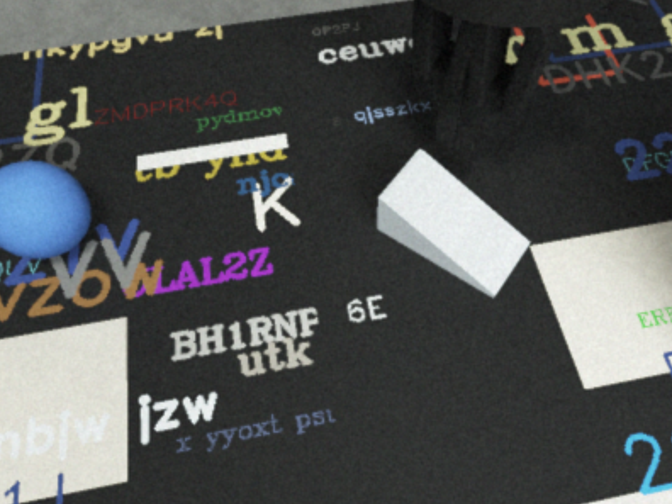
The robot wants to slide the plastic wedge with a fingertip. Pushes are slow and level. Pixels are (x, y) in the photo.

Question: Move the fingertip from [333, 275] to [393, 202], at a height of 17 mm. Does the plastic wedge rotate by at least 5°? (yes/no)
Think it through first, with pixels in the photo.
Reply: In the photo, it goes mostly up.
The center of mass is at [439, 218]. Projected to the push's height, it's at [441, 208].
The push's line passes left of the center of mass.
Pushing up, left of the center of mass, turns it clockwise.
Answer: yes
